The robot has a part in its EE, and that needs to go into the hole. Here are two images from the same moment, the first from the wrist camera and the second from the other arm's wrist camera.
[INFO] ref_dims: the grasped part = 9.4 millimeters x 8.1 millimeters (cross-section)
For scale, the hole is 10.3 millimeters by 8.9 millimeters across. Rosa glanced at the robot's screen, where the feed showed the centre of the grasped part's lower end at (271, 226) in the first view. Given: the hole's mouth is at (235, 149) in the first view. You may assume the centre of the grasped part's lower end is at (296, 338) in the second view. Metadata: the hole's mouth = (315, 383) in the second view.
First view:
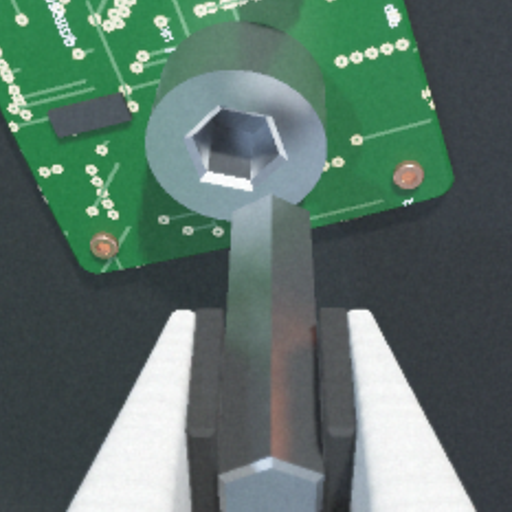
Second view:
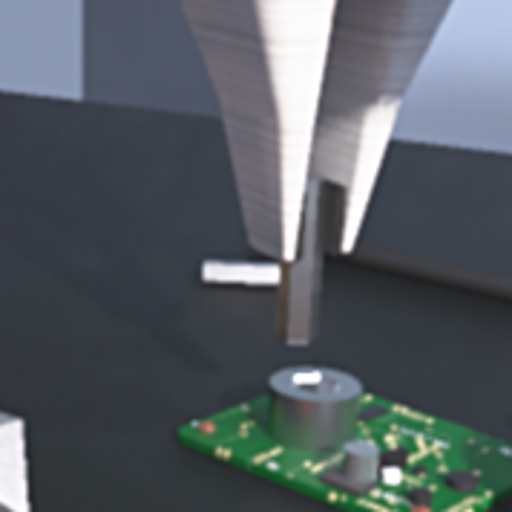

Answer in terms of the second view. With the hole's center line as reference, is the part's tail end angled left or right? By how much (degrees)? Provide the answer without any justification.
Left, 2°
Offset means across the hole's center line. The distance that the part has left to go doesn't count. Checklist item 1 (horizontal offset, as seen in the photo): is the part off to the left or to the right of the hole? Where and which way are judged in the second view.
Left
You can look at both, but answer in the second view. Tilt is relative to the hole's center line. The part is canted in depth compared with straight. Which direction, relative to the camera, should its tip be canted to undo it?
Toward the camera
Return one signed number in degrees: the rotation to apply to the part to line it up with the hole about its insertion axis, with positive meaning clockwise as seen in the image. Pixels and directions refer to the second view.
-17
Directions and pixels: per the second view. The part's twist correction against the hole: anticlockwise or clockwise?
The twist correction is anticlockwise.
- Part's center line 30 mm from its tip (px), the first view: (271, 438)
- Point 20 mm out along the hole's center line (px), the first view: (221, 260)
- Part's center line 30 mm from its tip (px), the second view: (303, 205)
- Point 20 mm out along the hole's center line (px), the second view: (323, 298)
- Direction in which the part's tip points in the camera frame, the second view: [-0.03, 0.90, 0.44]
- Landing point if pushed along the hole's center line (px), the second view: (292, 382)
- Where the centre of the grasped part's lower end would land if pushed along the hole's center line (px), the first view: (274, 170)
